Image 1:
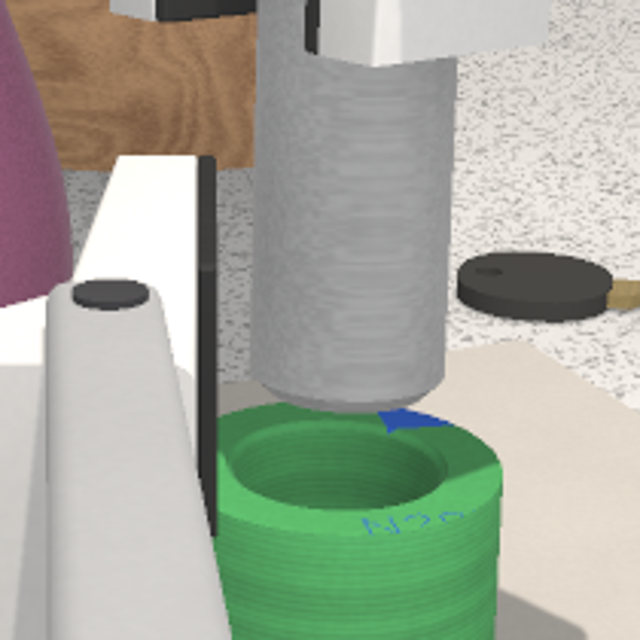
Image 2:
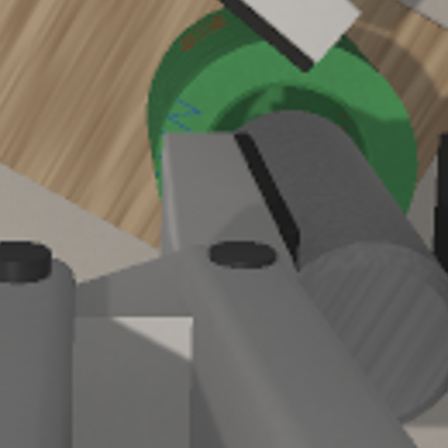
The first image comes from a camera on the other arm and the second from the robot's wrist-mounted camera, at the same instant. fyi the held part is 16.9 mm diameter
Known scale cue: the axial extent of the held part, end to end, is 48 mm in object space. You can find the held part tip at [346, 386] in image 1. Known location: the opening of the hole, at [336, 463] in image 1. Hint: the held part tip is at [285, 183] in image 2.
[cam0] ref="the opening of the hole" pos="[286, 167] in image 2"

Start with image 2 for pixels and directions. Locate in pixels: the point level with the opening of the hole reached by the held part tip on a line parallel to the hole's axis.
[278, 167]
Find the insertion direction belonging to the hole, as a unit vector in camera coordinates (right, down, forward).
[0.04, -0.19, 0.98]
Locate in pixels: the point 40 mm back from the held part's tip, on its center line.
[354, 311]
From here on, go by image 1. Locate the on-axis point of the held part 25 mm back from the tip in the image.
[355, 102]
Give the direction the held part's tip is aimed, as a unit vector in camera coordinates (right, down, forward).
[-0.02, 0.98, 0.20]
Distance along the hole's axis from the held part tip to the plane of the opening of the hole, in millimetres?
7 mm
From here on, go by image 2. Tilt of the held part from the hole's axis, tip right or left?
left
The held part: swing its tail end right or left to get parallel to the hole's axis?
left
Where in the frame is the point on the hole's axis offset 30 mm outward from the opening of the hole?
[320, 238]
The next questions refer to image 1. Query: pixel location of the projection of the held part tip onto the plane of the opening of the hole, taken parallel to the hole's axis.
[343, 466]
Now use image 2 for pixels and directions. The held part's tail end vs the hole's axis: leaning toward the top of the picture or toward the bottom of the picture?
down
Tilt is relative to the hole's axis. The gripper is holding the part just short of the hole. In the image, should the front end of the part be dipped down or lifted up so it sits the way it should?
down
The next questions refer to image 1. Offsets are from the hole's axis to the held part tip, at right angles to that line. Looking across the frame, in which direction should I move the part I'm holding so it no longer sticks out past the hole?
To the left.
